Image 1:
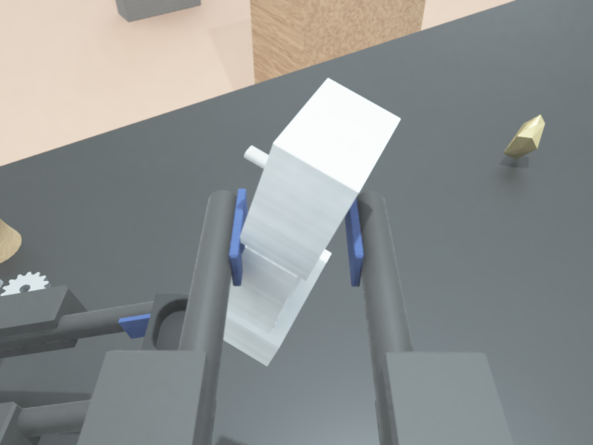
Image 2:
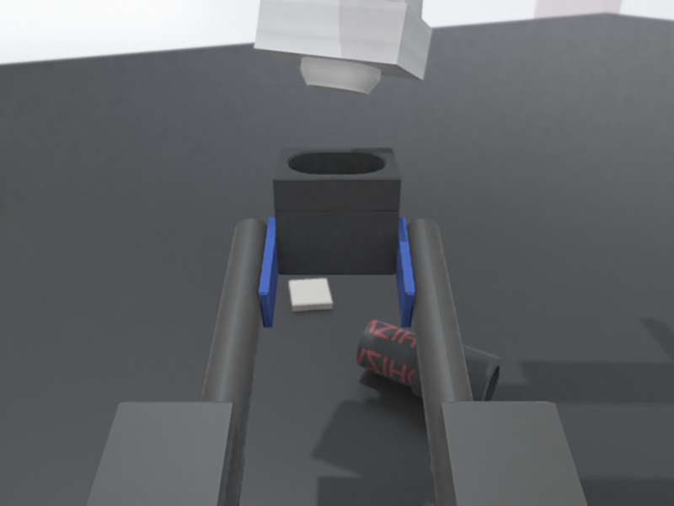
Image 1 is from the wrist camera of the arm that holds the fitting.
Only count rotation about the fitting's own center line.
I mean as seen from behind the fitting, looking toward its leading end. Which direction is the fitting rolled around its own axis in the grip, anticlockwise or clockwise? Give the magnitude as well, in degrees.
Clockwise, 26°
